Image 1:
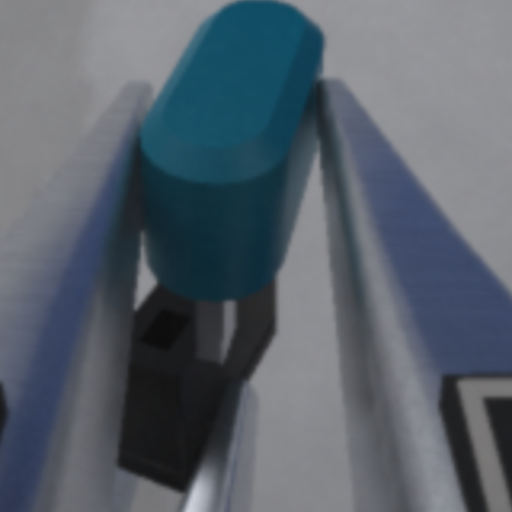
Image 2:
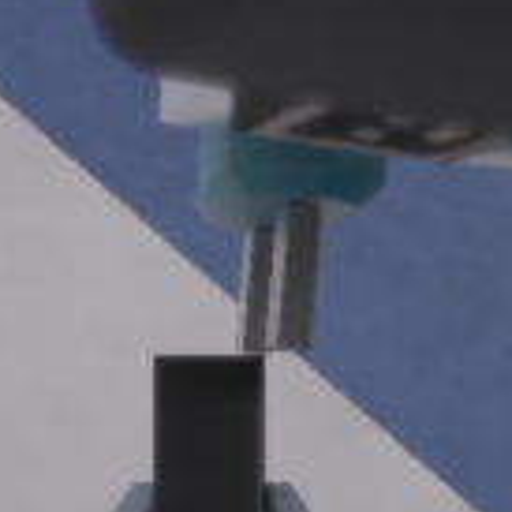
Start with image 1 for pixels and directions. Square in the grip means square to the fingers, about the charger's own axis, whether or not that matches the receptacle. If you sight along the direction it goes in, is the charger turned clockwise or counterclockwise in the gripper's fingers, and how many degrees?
Clockwise, 15.0 degrees

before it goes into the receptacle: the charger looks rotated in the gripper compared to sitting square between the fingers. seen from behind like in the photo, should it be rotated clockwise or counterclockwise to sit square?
counterclockwise

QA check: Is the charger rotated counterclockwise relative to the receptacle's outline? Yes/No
Yes

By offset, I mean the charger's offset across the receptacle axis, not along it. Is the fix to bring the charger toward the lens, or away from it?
Away from the lens, 4 mm.

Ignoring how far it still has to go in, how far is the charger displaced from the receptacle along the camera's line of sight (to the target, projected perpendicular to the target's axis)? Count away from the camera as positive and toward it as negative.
-4 mm

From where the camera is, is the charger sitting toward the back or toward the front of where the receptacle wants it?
front

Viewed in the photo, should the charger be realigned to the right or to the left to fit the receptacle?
Left

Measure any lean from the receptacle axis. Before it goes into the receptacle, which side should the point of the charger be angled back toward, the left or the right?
It should be angled back toward the right.

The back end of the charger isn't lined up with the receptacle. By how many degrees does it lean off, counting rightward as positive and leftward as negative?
+2.1°

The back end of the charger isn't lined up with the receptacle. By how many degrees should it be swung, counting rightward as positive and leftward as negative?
-2.1°

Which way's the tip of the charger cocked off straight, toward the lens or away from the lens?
Away

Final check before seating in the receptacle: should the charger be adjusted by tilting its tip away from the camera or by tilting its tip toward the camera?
It should be adjusted by tilting its tip 7.4° toward the camera.

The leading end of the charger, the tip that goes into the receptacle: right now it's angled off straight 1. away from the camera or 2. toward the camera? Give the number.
1
